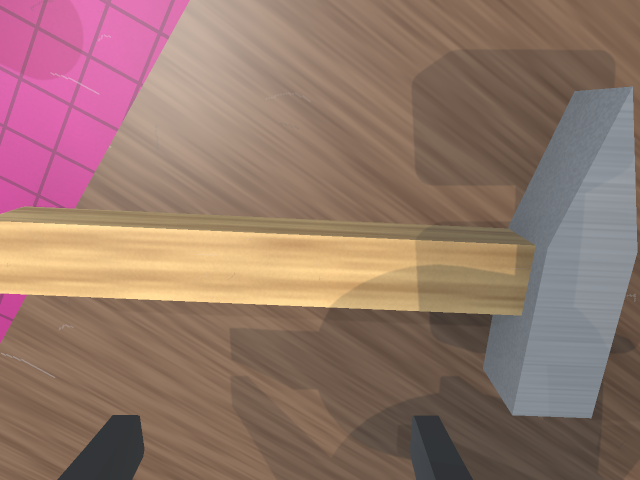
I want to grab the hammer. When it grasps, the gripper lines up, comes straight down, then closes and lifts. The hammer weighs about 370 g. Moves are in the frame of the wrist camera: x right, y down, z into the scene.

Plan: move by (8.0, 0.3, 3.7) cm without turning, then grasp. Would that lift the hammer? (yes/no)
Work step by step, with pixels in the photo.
Open fingertips: (436, 390) and (633, 390)
Their height above the table: 1.3 cm
Way in: clear.
The fingers overlap it by 1.1 cm from their tips.
Width at the pads: 2.4 cm
Once gripped, the pads press on it head-on.
Weight: about 370 g
Center of mass: (526, 282), 3.8 cm horizontally from the middle of where it's gripped
The pads can hold that.
Answer: yes
